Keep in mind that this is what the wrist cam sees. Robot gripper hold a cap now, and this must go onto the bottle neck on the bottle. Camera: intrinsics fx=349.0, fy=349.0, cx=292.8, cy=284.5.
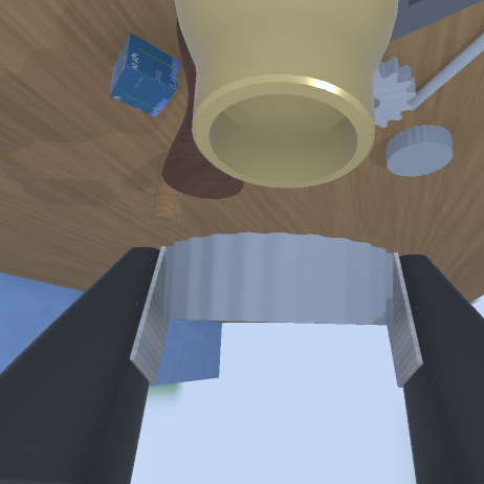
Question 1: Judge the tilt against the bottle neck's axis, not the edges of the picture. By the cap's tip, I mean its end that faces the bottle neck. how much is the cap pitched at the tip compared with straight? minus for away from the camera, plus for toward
+5°
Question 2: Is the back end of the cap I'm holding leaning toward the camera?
No.
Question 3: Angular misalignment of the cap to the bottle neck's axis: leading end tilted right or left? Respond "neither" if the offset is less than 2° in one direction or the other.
neither
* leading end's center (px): (281, 260)
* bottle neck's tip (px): (283, 147)
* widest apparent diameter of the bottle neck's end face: 175 px
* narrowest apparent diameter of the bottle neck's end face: 106 px
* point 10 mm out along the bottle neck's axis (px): (282, 185)
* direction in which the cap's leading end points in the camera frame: [0.03, -0.99, 0.11]
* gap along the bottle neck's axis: 28.2 mm
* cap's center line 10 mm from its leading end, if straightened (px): (280, 303)
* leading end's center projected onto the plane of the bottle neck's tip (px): (283, 148)
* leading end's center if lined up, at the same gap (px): (281, 259)
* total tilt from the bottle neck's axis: 5°
